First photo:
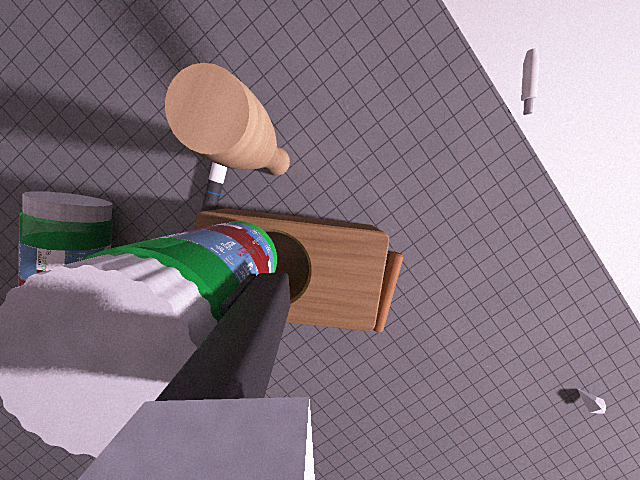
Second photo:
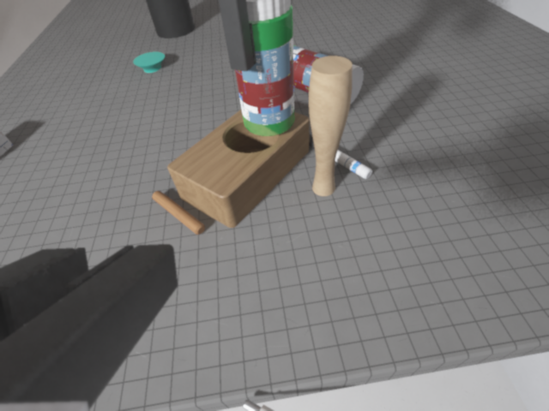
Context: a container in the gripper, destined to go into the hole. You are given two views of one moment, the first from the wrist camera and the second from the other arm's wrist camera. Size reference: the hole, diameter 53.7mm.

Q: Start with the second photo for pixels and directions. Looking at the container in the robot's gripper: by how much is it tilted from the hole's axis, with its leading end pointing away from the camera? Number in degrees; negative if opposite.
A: 2
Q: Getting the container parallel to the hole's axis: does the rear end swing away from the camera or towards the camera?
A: away
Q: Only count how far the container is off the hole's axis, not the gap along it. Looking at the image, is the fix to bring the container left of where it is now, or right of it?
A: The fix is to bring it left.
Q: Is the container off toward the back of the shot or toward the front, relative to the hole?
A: Toward the back
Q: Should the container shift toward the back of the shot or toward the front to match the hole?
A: Toward the front
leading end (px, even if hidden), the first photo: (240, 257)
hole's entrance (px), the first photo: (270, 269)
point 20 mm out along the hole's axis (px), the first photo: (264, 279)
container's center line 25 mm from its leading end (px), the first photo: (227, 267)
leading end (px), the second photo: (269, 121)
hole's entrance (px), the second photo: (251, 134)
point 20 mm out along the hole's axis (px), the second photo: (248, 116)
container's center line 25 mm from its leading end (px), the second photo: (267, 99)
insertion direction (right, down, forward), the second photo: [0.08, 0.66, 0.75]
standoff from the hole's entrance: 6 mm
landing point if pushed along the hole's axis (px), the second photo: (269, 126)
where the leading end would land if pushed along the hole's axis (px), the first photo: (242, 255)
